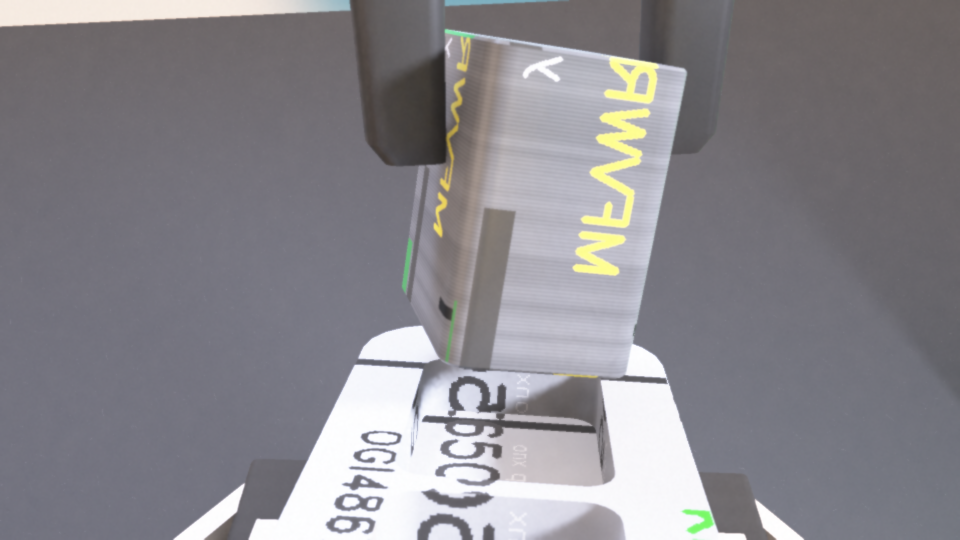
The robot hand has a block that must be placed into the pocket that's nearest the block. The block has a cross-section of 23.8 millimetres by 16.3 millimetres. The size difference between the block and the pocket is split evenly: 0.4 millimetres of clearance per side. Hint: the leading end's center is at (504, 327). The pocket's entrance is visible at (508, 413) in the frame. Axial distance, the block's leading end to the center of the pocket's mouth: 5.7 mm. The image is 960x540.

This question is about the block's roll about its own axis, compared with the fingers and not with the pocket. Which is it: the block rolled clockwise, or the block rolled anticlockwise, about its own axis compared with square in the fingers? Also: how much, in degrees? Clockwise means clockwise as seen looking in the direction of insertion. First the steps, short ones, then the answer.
Across its leading end, its midline runs from (417, 320) to (587, 334)
Square in the fingers, that would run from (417, 320) to (587, 334)
So it's rolled about 0°
Answer: 0°
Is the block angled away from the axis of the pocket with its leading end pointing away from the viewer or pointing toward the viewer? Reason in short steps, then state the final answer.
Leading end at (504, 327)
20 mm back along its center line: (540, 109)
If it were straight, that would be at (516, 108)
The difference has a component of 1.1 px away from the viewer
At about 1.35 px/mm, that's 1.1 / 1.35 = 0.8 mm
Its rear end leans asin(0.8 / 20) = 2° that way, so its leading end points toward the viewer
Answer: Toward
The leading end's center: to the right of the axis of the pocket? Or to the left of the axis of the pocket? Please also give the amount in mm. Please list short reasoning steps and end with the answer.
Leading end at (504, 327), pocket at (508, 413)
Gap along the axis ≈ 5.7 mm
Pushed straight in, it lands at (501, 385)
Its miss has a component of 9.0 px to the left
Scale that way ≈ 11.09 px/mm
Offset = 9.0 / 11.09 = 0.8 mm
Answer: 0.8 mm left
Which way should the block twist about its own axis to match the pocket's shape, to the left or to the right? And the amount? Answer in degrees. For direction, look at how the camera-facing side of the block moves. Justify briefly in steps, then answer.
Across its leading end, its midline runs from (417, 320) to (587, 334)
Matched to the pocket, that would run from (416, 313) to (592, 341)
So it's rolled about 16° to the right
Answer: 16° left
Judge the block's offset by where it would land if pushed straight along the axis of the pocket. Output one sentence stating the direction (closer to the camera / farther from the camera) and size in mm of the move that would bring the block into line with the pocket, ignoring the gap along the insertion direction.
Move it 6.3 mm closer to the camera.
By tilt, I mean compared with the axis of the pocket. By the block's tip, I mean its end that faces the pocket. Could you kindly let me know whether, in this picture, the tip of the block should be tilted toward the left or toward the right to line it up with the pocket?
The tip should be tilted toward the right.
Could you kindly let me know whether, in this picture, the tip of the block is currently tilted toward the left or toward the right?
The tip is tilted toward the left.
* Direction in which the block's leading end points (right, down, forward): [-0.15, 0.96, 0.24]
